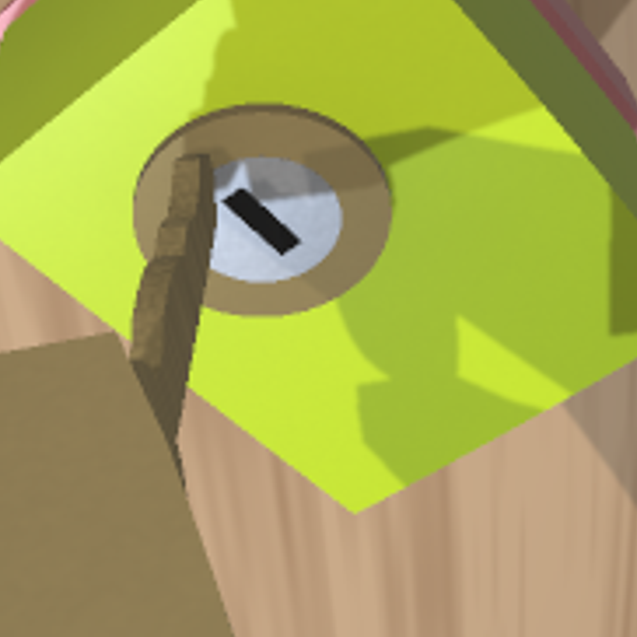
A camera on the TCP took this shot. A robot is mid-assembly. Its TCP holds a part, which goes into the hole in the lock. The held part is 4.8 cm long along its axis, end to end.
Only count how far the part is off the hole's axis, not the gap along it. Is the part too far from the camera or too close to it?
Too close to the camera, by 6.1 mm.
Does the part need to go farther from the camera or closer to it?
Farther from the camera, by 6.1 mm.
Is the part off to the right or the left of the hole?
It's off to the left.
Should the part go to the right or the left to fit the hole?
It should go to the right.
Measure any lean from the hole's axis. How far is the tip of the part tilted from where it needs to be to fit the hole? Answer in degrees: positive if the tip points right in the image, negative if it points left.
+6°
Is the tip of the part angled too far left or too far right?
Too far right
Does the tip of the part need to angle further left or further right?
Further left
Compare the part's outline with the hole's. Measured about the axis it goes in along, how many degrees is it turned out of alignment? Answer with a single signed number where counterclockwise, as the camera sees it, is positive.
-31 degrees
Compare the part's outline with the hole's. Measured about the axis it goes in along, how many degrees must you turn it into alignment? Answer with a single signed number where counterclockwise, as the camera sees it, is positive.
+31 degrees
